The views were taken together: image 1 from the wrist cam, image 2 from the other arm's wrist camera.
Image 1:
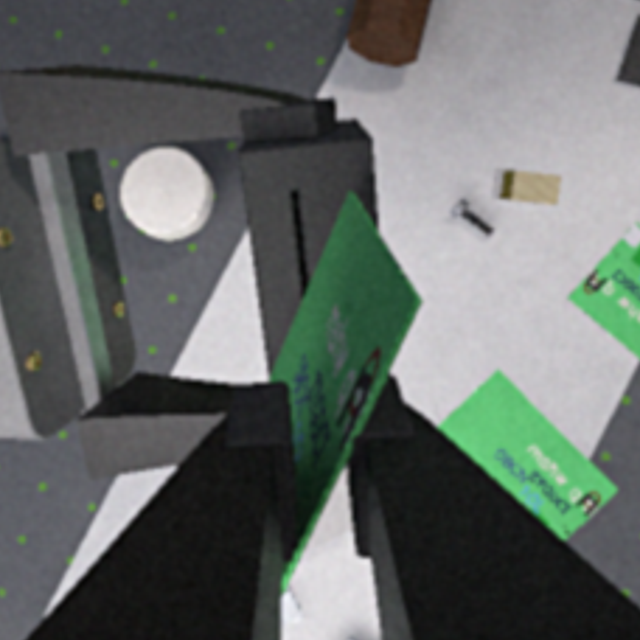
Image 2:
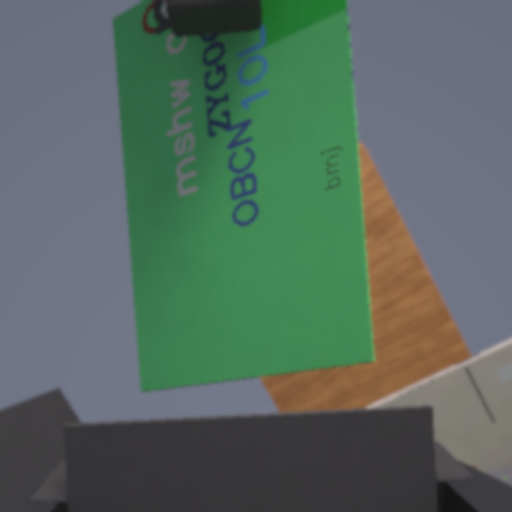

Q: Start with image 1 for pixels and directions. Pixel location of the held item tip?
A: (303,303)
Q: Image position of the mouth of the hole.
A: (307,308)
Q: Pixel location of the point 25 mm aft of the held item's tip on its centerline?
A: (307,339)
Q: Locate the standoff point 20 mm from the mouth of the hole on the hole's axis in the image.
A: (308,337)
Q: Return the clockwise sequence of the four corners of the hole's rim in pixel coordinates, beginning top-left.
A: (292,196), (298,195), (321,409), (315,409)
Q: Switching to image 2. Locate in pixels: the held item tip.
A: (243,379)
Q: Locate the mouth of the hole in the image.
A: (262,413)
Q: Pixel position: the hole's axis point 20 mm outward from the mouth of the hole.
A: (257,316)
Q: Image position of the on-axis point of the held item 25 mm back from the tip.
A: (234,257)
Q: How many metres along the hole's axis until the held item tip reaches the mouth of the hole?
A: 0.007 m
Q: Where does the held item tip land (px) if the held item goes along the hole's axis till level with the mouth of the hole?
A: (245,414)
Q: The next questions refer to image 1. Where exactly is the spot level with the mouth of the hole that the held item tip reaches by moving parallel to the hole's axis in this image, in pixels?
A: (302,294)
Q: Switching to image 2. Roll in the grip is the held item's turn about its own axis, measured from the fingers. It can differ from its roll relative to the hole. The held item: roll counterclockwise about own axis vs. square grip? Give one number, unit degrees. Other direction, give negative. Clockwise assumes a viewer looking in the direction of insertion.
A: -26
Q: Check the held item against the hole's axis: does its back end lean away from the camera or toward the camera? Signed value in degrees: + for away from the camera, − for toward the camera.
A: +2
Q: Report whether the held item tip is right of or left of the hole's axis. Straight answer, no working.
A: left
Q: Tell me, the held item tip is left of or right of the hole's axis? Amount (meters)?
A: left, 0.003 m
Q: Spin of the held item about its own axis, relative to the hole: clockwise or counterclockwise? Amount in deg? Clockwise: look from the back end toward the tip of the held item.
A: clockwise, 29°
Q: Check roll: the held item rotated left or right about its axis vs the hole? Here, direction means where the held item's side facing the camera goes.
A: left
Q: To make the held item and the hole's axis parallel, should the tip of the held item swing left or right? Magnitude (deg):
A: left, 1°
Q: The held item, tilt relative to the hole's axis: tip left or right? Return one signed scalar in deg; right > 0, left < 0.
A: +1
